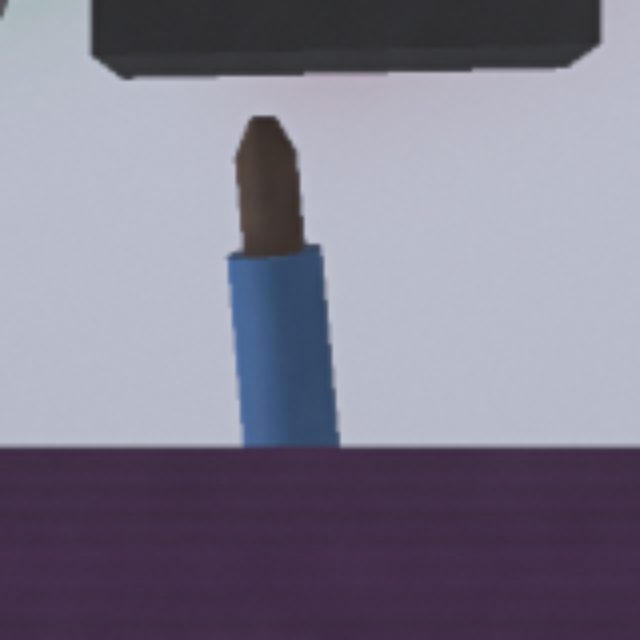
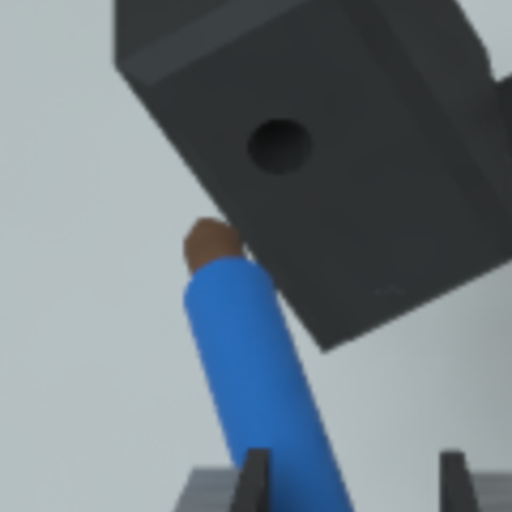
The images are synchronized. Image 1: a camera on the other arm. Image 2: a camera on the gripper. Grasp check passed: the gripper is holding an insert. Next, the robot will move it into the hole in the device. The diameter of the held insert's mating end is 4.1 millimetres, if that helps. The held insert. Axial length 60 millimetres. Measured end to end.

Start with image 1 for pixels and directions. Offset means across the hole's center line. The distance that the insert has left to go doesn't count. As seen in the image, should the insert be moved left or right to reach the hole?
Right
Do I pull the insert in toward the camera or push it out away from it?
Pull it in toward the camera, 6 mm.
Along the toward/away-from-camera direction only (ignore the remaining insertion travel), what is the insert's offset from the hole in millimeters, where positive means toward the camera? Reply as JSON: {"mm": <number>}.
{"mm": -6}
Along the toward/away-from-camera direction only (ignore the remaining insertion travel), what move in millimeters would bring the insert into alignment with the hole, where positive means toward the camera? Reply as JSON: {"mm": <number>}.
{"mm": 6}
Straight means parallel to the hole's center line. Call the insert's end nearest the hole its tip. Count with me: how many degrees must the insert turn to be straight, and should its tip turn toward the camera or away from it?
8 degrees, toward the camera.
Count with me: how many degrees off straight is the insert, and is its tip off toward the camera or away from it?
8 degrees, away from the camera.
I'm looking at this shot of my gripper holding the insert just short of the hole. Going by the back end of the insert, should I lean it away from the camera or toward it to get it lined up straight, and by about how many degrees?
Away from the camera, 8°
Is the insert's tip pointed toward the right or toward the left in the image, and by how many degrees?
Toward the left, 5°
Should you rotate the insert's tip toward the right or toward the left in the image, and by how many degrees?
Toward the right, 5°
